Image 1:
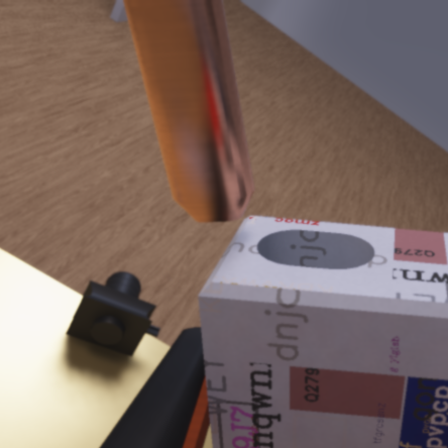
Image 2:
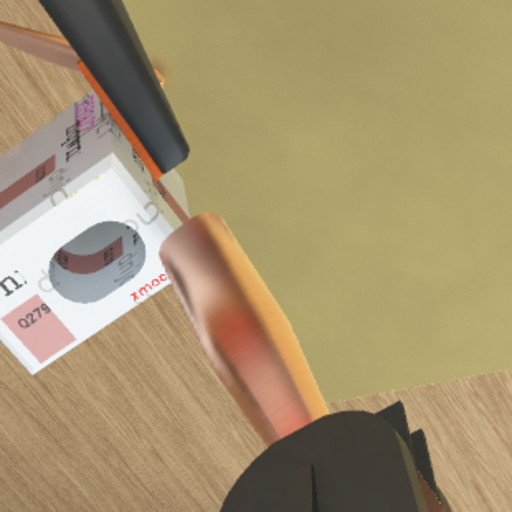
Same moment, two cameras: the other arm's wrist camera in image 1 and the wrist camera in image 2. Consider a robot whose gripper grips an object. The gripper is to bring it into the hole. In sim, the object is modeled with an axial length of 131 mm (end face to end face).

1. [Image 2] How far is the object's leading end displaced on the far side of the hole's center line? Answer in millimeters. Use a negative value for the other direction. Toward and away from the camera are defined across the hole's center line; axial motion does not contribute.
-4.1

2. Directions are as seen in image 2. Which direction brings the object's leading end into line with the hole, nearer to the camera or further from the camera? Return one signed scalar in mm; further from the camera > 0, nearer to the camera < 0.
4.1

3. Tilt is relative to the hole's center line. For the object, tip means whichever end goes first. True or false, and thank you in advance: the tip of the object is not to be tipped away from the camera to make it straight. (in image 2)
True

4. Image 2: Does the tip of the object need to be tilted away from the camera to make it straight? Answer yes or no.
no

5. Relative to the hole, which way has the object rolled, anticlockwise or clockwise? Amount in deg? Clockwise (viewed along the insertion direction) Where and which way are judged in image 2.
0 degrees

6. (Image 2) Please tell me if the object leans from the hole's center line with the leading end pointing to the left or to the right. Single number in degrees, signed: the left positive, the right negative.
7

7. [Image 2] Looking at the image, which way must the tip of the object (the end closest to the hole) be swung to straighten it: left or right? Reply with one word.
right

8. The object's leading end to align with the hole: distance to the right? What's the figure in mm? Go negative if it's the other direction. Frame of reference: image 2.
-16.0

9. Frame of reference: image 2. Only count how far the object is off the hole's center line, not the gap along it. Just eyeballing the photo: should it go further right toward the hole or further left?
It should go further left.
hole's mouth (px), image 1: (316, 248)
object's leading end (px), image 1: (218, 216)
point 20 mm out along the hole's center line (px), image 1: (319, 115)
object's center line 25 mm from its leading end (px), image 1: (182, 44)
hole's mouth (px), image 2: (97, 262)
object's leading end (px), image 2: (188, 234)
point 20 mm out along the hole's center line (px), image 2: (100, 316)
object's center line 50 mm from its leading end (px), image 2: (256, 356)
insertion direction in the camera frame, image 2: [-0.09, -0.50, 0.86]
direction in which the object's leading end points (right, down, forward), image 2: [-0.20, -0.43, 0.88]
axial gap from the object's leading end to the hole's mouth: 1.8 mm
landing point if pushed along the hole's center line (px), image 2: (187, 230)
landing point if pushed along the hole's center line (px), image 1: (219, 227)
